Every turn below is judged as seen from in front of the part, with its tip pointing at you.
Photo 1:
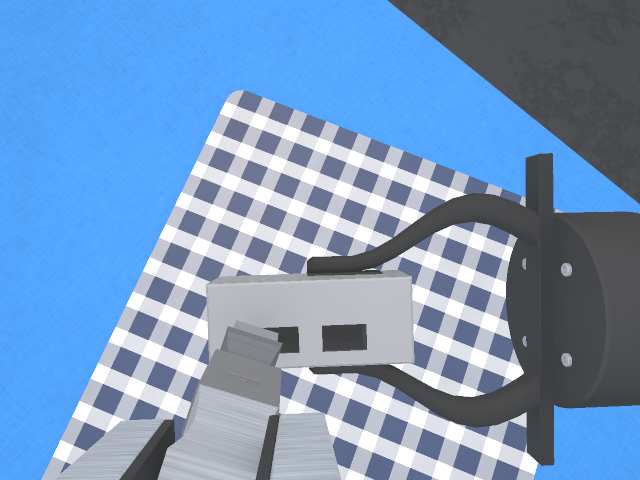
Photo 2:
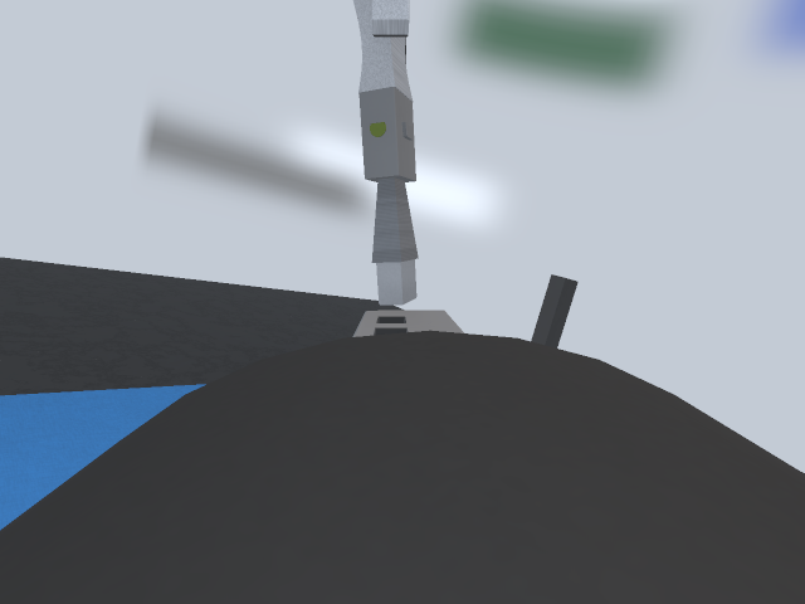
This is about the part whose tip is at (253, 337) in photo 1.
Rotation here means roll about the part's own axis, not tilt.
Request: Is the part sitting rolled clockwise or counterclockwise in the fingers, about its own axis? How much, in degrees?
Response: 20° counterclockwise
